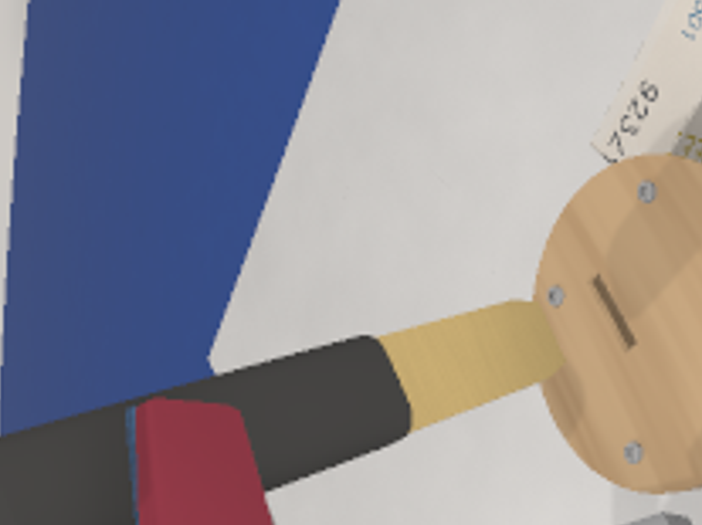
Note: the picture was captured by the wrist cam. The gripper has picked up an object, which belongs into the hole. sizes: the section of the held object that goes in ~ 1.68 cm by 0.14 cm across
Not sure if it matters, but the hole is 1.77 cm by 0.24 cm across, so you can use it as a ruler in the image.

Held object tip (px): (551, 332)
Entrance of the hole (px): (611, 310)
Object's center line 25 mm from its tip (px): (476, 357)
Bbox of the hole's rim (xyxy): [589, 273, 633, 349]
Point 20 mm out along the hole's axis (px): (546, 306)
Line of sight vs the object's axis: 36°
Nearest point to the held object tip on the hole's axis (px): (566, 307)
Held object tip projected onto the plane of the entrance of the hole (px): (595, 334)

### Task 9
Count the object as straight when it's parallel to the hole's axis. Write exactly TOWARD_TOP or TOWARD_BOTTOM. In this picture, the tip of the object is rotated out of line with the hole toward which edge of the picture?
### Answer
TOWARD_TOP

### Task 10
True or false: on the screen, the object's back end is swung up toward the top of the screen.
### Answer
False

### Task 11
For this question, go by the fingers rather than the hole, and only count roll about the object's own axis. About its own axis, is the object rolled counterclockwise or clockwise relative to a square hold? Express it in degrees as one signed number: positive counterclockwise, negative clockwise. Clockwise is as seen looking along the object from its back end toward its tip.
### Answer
3

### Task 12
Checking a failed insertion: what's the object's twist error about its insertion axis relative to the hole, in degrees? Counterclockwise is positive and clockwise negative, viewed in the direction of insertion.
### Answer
-14°

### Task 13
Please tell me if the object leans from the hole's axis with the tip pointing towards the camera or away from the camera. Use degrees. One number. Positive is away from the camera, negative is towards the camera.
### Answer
10

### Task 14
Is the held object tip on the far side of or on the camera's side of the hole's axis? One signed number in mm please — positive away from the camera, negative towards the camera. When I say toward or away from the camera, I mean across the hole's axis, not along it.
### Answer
4.2

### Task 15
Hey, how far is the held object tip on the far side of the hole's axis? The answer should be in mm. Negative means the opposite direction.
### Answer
4.2
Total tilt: 15°
